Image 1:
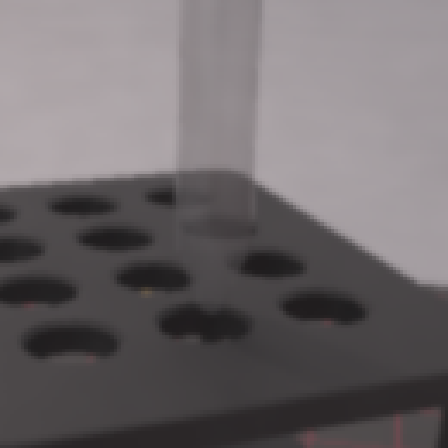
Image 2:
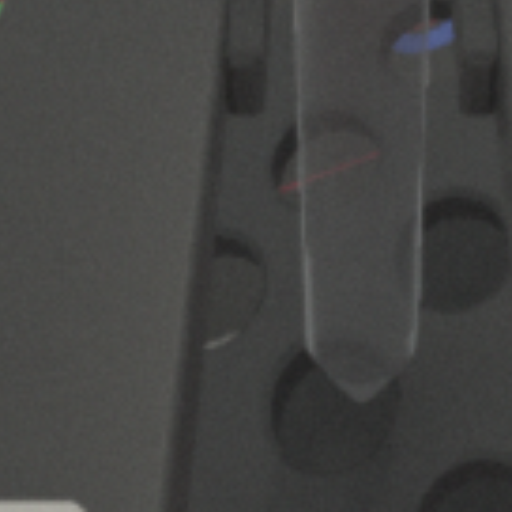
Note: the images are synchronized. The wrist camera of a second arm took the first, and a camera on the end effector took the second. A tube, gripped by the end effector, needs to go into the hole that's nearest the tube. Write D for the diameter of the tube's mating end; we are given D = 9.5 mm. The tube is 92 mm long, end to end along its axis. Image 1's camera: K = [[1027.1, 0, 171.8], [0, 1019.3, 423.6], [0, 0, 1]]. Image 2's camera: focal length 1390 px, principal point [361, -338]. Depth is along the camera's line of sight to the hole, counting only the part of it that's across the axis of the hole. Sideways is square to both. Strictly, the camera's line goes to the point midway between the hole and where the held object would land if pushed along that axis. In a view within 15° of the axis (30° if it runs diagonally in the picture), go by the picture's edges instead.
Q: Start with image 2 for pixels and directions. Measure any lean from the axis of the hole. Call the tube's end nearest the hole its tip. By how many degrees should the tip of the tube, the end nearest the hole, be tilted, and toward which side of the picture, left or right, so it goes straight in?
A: 13.6° to the right
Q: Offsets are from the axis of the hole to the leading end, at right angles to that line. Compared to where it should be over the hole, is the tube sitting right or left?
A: right
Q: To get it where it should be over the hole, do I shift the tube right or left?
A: left
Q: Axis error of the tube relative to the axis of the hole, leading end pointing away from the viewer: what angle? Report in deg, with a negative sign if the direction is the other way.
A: -0.1
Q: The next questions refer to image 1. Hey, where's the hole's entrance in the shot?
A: [203, 322]
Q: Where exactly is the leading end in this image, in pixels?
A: [210, 310]
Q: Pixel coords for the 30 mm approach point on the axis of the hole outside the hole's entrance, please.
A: [214, 73]
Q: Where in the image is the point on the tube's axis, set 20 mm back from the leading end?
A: [216, 148]
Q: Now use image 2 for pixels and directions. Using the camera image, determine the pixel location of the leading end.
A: [361, 388]
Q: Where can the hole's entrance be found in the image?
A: [330, 398]
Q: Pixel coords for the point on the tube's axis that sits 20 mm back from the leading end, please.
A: [361, 243]
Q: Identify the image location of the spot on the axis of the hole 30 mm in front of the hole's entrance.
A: [240, 213]
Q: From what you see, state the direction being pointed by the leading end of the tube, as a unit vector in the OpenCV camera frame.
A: [0.00, 0.85, 0.53]
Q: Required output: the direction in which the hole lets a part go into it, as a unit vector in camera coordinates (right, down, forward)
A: [0.21, 0.77, 0.60]
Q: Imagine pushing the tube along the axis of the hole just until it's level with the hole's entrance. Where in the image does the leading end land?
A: [362, 390]
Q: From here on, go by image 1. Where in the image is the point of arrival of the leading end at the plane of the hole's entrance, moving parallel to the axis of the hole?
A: [210, 313]
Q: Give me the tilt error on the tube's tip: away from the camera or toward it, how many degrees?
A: Toward the camera, 13.6°
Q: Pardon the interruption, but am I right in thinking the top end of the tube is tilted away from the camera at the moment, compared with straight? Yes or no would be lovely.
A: Yes
